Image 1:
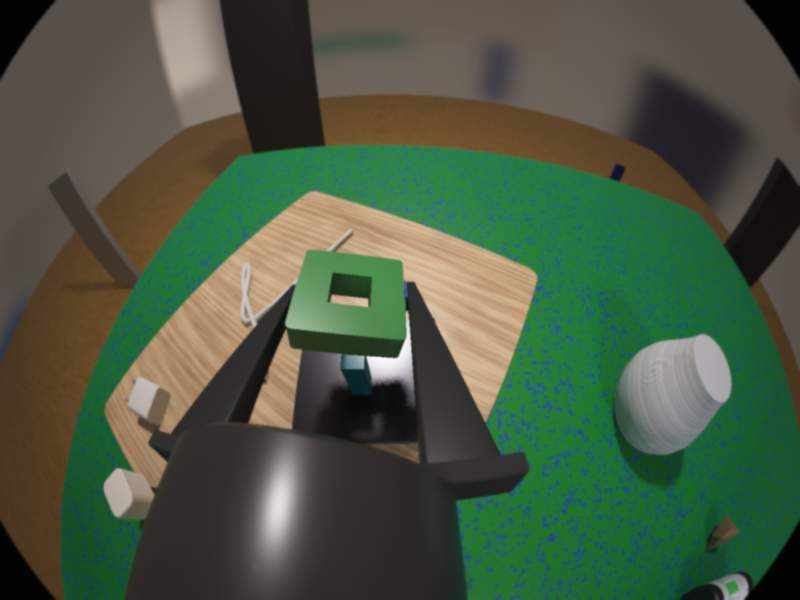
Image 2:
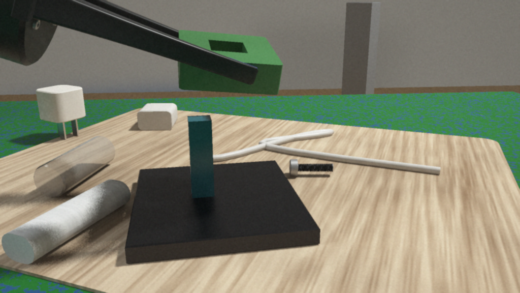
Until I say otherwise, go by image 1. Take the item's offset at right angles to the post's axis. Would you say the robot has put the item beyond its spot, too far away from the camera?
Yes
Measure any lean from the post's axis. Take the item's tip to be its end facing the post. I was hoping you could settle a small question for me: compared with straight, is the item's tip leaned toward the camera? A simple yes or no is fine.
Yes
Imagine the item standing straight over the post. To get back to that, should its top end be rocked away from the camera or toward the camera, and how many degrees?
Toward the camera, 2 degrees.
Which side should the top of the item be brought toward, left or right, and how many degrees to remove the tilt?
Left, 13°
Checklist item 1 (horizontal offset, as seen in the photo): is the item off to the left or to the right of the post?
Right
